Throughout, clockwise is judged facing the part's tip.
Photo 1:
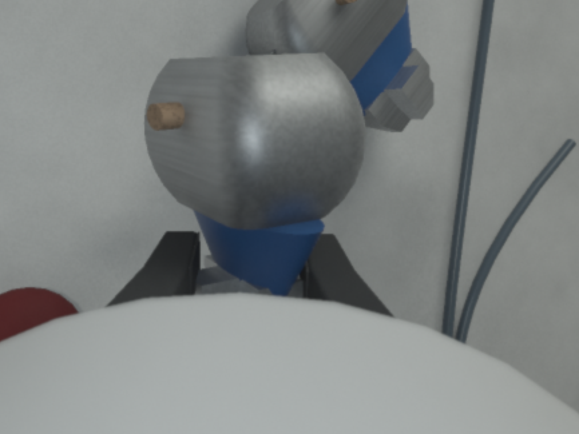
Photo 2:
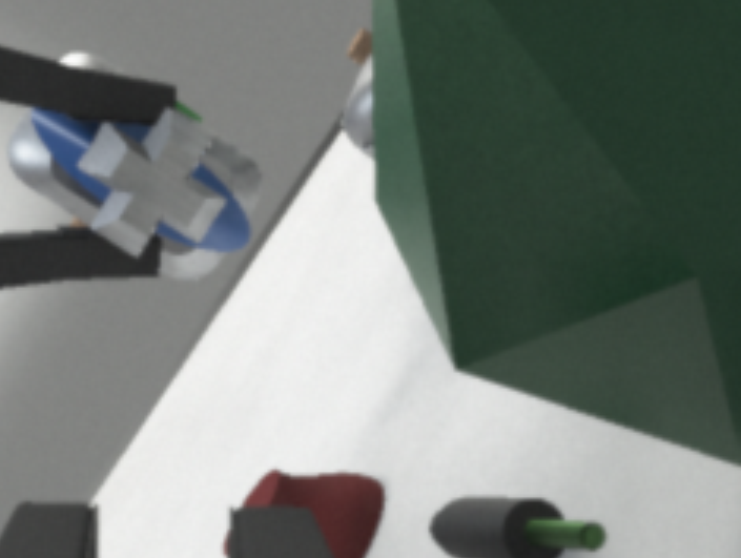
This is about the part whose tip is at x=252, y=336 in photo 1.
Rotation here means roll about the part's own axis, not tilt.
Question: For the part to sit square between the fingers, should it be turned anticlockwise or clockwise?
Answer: Anticlockwise
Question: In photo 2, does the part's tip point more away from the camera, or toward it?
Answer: Toward
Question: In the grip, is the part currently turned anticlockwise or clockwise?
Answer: Clockwise
